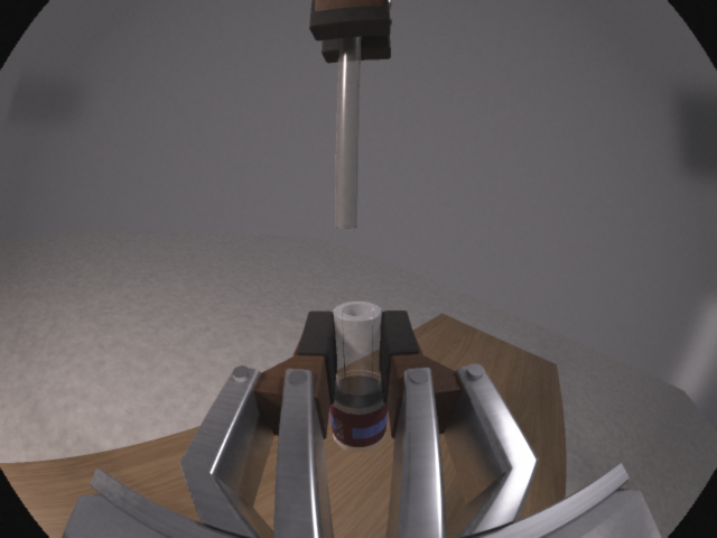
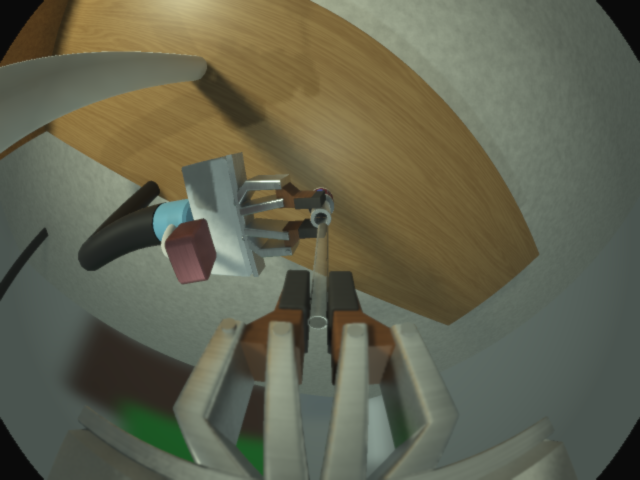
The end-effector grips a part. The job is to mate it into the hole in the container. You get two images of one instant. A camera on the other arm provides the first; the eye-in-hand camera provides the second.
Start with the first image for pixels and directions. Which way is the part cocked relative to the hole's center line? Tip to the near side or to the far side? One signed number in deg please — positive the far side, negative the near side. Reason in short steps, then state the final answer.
If it were straight, the part would be seen about 86° from end-on
It's seen about 84° from end-on
Its back end leans 86 - 84 = 2° to the near side, so its tip points to the far side
So: 2
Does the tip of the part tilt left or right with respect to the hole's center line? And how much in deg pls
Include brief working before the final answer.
Tip at [346, 227]
50 mm back along its center line: [349, 80]
If it were straight, that would be at [345, 82]
The difference has a component of 4.1 px right
At about 3.04 px/mm, that's 4.1 / 3.04 = 1.3 mm
Its back end leans asin(1.3 / 50) = 1° that way, so its tip points left
So: 1° left
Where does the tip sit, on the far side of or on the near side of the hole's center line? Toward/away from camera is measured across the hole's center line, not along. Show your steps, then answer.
The first image: tip at [346, 227], hole at [357, 309]
The second image: tip at [323, 227], hole at [320, 219]
Let g be the gap along the axis, d the offset away from the first image's camera, and s the offset to the right in the first image
s ≈ -3.3 mm
In the first image it looks 26.0 mm out along the axis: 0.92 g + 0.39 d + 0.01 s = 26.0
In the second image it looks 1.7 mm across the axis (right is positive): 0.99 d + 0.14 s = 1.7
Solving: g = 27.4 mm, d = 2.2 mm
So: far side
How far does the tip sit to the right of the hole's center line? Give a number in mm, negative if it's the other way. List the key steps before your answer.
Tip at [346, 227], hole at [357, 309]
Gap along the axis ≈ 27.4 mm
Pushed straight in, it lands at [347, 307]
Its miss has a component of 9.7 px left
Scale that way ≈ 2.93 px/mm
Offset = 9.7 / 2.93 = 3.3 mm
So: -3.3
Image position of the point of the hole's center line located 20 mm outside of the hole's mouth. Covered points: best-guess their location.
[356, 250]
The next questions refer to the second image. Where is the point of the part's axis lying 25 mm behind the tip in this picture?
[322, 245]
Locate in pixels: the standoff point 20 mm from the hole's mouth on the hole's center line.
[320, 228]
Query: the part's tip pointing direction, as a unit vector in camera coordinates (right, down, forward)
[0.04, -0.45, 0.89]
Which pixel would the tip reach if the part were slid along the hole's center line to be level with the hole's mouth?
[323, 214]
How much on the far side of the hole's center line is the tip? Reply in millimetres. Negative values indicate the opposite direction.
-3.6
